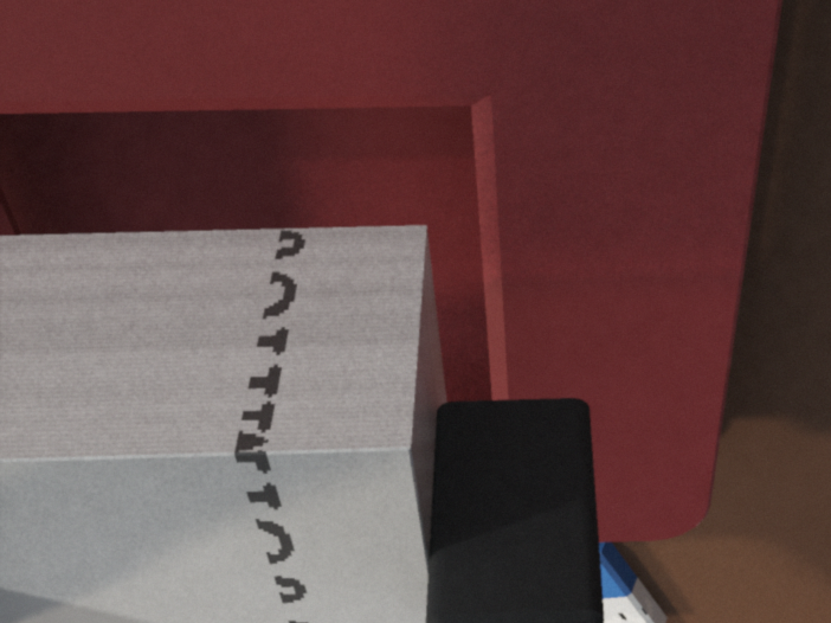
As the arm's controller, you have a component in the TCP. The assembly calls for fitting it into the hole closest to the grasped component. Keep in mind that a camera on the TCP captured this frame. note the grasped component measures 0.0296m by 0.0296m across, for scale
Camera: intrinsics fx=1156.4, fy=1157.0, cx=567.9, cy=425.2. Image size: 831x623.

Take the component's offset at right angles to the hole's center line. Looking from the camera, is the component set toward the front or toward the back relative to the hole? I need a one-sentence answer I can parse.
It is set toward the front.
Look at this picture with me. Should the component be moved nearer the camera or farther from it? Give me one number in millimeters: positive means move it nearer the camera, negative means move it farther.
-3 mm
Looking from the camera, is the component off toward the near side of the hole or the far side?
Near side
